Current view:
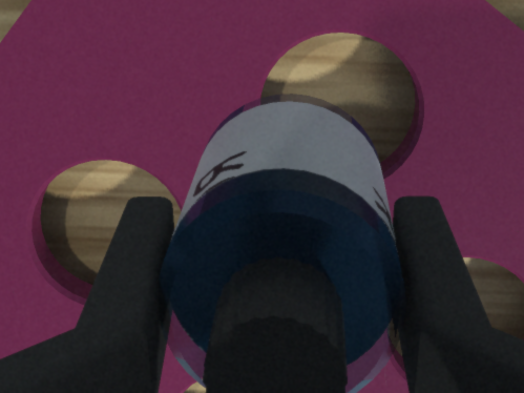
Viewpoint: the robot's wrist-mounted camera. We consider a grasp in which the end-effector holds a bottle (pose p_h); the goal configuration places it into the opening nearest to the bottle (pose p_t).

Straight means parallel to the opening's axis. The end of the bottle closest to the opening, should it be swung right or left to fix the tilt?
It should be swung left.

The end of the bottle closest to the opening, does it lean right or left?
It leans right.

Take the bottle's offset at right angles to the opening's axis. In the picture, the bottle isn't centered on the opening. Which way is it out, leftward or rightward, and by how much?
Leftward, 10.5 mm

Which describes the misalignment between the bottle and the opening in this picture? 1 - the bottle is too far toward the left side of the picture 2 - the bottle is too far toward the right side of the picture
1

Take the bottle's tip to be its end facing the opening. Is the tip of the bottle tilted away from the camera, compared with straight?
No

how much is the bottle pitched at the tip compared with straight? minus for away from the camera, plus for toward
+2°
